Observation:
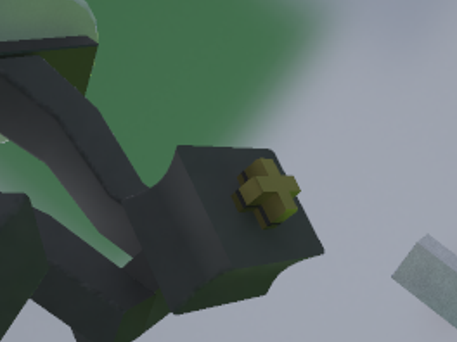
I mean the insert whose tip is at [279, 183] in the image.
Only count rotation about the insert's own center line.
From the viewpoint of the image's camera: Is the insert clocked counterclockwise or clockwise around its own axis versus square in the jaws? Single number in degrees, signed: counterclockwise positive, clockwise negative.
-15

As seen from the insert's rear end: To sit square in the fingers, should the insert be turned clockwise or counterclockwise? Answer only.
Clockwise

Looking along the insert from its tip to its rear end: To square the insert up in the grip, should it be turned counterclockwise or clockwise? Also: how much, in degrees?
15° counterclockwise

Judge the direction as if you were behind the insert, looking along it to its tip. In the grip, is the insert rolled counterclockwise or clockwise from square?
Counterclockwise
